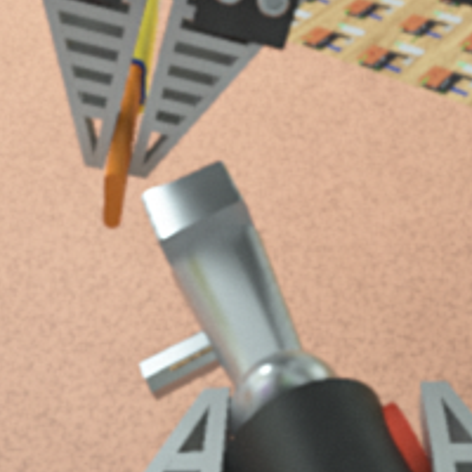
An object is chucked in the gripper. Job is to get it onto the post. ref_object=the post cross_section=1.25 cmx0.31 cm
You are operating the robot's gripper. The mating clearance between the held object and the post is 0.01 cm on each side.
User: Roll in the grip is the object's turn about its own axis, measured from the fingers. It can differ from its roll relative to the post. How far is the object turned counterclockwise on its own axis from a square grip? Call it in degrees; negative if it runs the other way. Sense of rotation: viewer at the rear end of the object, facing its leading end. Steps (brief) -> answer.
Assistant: Across its leading end, its midline runs from x=161, y=240 to x=239, y=203
Square in the fingers, that would run from x=160, y=236 to x=240, y=208
So it's rolled about 10° counterclockwise
Final answer: 10

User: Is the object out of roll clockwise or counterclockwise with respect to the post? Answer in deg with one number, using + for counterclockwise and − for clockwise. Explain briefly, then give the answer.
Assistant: Across its leading end, its midline runs from x=161, y=240 to x=239, y=203
Matched to the post, that would run from x=159, y=229 to x=240, y=214
So it's rolled about 21° counterclockwise
Final answer: 21
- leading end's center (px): x=201, y=222
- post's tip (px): x=112, y=201
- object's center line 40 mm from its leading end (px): x=291, y=417
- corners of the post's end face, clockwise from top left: x=103, y=173, x=122, y=174, x=120, y=228, x=102, y=227
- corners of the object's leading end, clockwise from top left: x=138, y=194, x=222, y=156, x=255, y=245, x=182, y=281
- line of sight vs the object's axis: 46°
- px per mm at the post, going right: 5.9
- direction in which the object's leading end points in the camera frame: [-0.42, -0.53, 0.74]
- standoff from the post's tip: 3.6 mm
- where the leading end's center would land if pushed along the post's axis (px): x=201, y=208
